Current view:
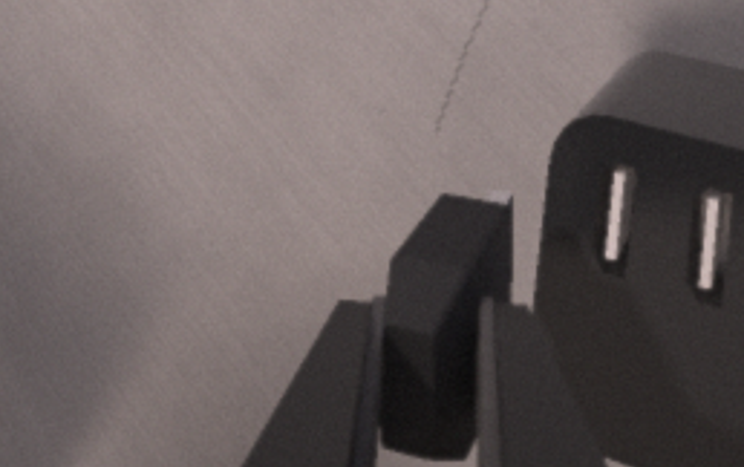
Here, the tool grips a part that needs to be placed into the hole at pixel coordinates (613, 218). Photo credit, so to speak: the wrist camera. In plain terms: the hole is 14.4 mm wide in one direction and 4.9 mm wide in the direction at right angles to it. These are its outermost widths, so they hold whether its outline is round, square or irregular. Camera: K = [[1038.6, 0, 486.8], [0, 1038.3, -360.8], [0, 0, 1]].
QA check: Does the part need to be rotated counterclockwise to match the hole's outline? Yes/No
No
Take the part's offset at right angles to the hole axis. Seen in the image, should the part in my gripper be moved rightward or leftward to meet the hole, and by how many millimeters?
Rightward, 13.3 mm
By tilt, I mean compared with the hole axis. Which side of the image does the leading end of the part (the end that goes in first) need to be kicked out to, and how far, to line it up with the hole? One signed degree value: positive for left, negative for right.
-2°
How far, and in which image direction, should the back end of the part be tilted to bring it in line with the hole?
2° to the left
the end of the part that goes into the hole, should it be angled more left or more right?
right
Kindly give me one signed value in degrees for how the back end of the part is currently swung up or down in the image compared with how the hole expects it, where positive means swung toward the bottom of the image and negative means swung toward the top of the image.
+5°
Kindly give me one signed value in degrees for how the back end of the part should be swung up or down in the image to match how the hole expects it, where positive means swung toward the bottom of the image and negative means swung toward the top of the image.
-5°
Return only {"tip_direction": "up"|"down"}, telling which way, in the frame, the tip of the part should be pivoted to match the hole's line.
{"tip_direction": "down"}
